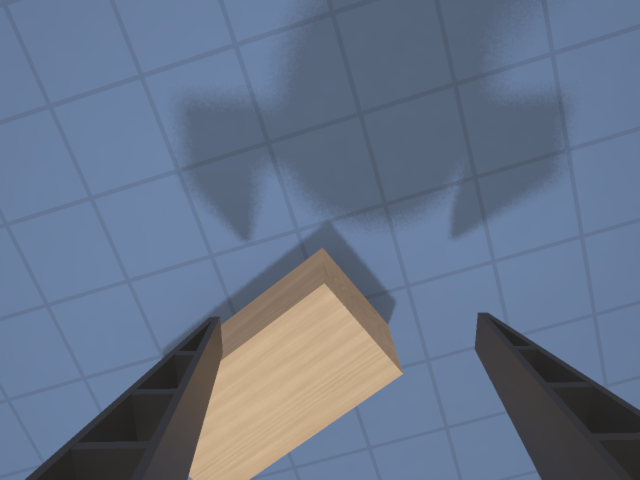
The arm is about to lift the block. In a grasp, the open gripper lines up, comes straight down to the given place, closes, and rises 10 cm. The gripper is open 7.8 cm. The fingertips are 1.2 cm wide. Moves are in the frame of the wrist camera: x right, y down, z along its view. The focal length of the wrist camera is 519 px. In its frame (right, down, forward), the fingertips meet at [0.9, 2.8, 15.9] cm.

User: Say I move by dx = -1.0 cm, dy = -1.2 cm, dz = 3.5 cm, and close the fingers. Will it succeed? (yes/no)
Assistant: no
